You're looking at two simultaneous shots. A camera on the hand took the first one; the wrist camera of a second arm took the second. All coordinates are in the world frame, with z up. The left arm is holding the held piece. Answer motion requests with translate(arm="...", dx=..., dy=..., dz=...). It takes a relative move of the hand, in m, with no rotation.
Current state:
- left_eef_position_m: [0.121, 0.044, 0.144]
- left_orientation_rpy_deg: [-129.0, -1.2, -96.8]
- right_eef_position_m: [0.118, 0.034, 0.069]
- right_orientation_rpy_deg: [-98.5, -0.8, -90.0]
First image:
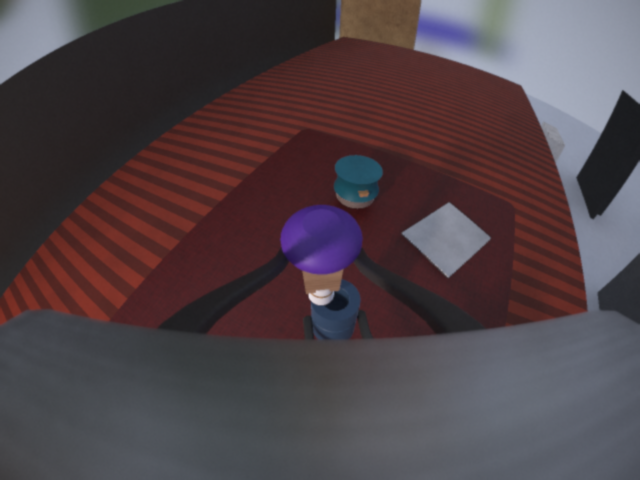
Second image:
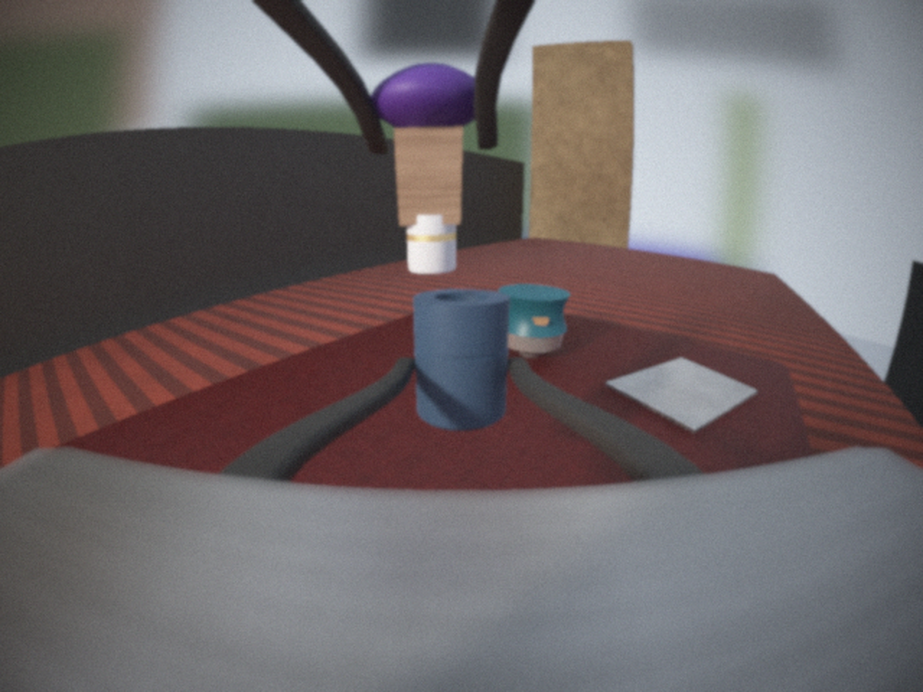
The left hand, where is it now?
[0.121, 0.044, 0.144]
